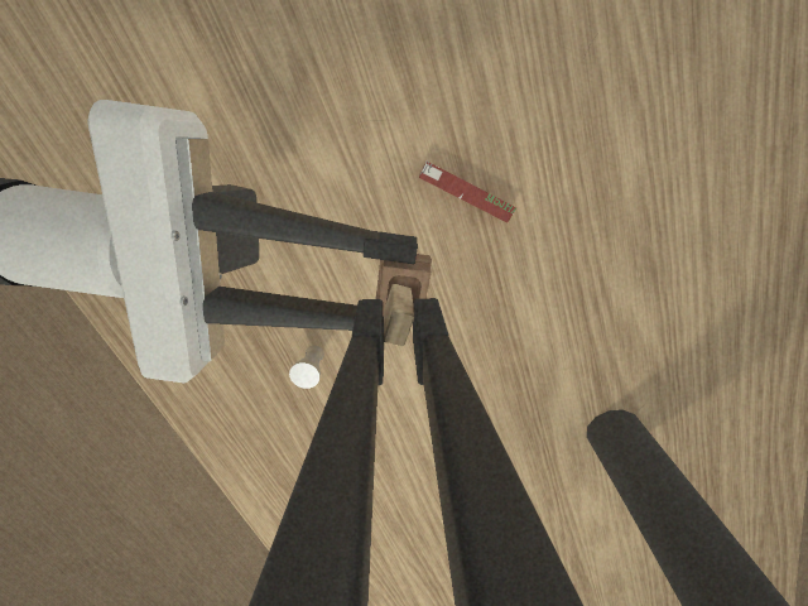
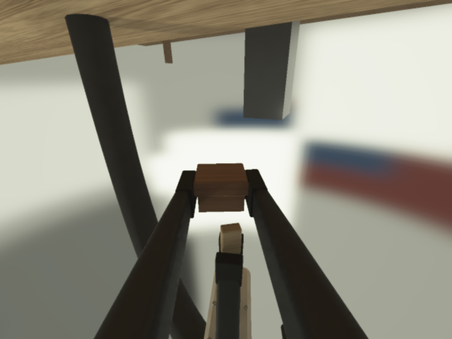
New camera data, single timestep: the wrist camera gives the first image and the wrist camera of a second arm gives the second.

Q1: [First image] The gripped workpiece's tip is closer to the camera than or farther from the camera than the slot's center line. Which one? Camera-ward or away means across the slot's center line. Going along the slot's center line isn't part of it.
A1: Closer

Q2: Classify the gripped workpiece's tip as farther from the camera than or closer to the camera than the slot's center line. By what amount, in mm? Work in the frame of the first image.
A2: Closer, 8 mm

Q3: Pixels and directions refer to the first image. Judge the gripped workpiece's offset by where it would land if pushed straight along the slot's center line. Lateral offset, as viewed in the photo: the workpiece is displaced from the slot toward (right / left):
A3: Left

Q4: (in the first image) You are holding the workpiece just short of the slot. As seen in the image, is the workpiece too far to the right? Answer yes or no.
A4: No

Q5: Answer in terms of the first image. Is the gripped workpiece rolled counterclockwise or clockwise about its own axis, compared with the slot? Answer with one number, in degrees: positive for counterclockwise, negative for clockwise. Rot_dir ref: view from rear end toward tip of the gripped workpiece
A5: -9

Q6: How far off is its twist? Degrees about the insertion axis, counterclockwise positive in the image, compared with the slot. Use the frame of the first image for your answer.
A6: -9

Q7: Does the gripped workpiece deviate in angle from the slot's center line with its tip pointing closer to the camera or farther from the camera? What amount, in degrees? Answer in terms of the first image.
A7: 0°

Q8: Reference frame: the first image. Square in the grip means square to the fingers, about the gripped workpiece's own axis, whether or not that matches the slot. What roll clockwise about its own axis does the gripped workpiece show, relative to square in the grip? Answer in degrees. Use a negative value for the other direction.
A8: +17
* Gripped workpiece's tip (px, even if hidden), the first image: (397, 300)
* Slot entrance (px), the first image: (403, 297)
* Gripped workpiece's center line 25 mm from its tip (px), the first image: (398, 327)
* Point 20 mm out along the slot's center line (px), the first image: (404, 315)
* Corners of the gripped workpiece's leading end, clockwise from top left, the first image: (393, 284), (409, 288), (400, 315), (385, 311)
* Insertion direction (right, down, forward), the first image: [-0.01, -0.42, 0.91]
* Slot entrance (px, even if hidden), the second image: (220, 201)
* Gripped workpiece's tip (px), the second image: (230, 227)
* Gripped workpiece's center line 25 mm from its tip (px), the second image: (230, 250)
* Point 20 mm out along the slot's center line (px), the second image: (221, 222)
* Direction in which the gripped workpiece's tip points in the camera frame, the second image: [-0.01, -0.89, -0.46]
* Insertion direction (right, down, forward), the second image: [-0.01, -0.89, -0.46]
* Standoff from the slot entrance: 20 mm
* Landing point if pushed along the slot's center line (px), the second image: (231, 205)
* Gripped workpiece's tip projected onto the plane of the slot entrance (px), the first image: (396, 283)
